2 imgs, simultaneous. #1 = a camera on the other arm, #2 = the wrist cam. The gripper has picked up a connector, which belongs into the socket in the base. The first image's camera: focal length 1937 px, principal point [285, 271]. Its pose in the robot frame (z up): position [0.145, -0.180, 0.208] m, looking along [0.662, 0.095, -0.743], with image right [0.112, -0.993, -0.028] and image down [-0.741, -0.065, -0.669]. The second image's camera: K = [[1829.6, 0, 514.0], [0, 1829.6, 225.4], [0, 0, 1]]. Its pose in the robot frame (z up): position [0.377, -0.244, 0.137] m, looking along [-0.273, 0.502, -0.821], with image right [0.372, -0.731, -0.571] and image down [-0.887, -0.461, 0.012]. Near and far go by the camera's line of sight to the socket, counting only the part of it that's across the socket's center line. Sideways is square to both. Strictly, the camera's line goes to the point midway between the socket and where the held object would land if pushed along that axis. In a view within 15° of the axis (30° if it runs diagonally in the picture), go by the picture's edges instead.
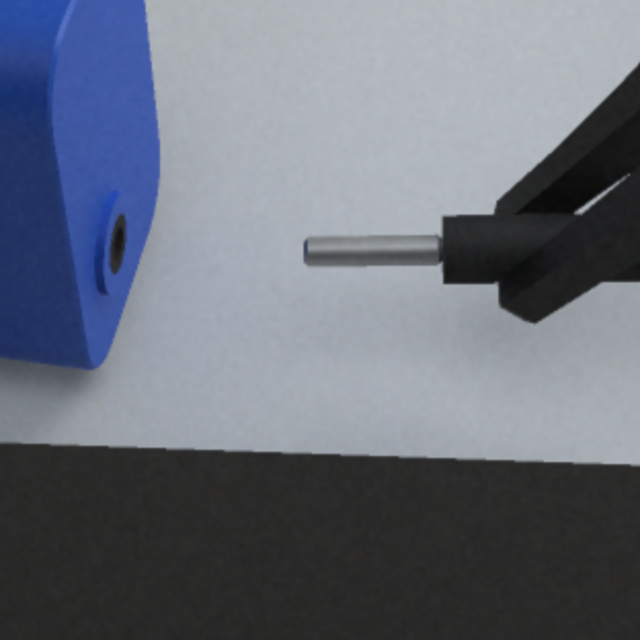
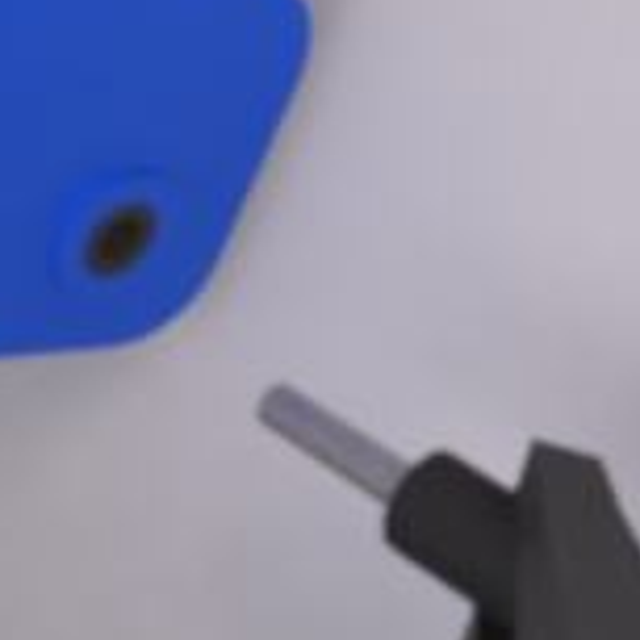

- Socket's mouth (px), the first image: [118, 243]
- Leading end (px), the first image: [304, 251]
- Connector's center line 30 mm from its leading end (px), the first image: [535, 248]
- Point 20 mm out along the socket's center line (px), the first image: [265, 262]
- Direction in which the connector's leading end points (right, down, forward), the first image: [-1.00, 0.01, 0.06]
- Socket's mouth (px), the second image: [120, 239]
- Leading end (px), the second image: [270, 401]
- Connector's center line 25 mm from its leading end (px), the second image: [487, 543]
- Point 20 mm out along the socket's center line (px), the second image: [256, 362]
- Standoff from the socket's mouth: 25.3 mm
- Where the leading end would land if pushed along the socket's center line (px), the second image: [94, 241]
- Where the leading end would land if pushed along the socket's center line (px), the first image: [115, 228]
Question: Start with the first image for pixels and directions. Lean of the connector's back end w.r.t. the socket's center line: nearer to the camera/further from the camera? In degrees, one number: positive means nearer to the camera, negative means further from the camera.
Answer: -5
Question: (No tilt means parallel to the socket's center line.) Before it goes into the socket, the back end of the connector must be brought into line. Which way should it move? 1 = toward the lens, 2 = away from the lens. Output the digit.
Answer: 1
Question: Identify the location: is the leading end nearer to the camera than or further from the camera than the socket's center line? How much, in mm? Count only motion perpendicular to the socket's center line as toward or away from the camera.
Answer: Nearer, 2.4 mm
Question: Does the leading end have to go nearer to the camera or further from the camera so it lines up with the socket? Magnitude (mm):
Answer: Further, 2.4 mm
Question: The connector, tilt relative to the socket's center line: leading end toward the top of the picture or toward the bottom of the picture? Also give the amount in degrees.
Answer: Down, 8°
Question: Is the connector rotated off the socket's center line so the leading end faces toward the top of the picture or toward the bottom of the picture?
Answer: Down
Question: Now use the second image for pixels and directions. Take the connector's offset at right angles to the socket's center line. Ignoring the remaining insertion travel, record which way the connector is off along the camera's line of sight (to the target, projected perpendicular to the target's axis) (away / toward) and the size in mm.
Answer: Toward, 2.6 mm
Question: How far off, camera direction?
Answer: 2.6 mm too close to the camera.
